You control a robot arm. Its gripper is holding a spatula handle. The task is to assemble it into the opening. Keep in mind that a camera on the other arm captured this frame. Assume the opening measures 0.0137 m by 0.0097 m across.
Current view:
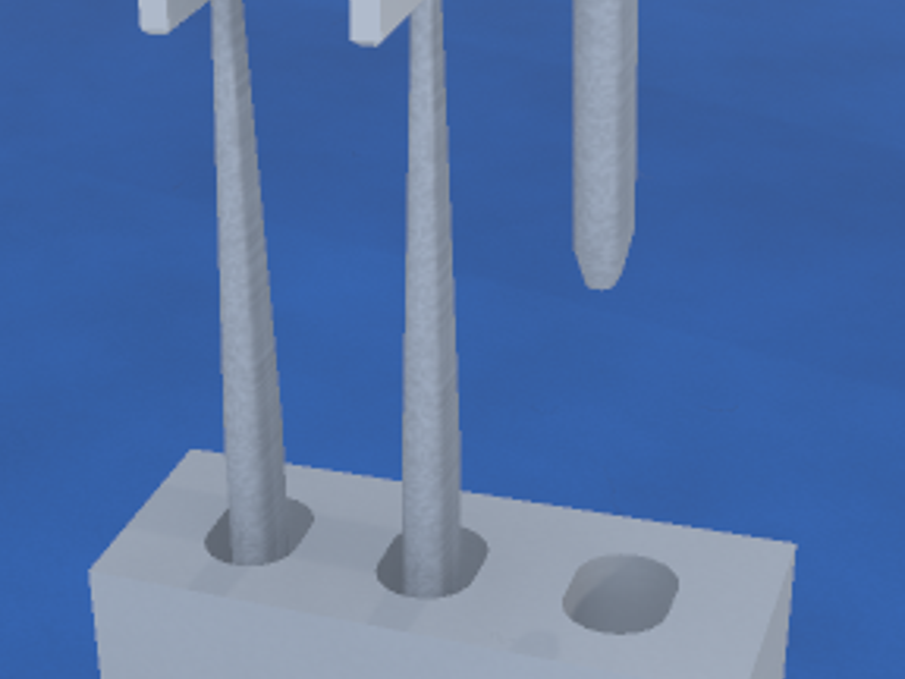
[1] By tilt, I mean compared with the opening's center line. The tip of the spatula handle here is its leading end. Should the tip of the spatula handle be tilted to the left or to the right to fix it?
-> The tip should be tilted to the left.
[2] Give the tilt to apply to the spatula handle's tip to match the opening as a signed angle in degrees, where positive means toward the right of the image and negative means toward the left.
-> -1.6°
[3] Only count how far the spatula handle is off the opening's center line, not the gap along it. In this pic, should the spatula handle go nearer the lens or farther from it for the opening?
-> Nearer
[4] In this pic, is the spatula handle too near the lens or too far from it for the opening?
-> Too far
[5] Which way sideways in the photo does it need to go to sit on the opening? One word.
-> right
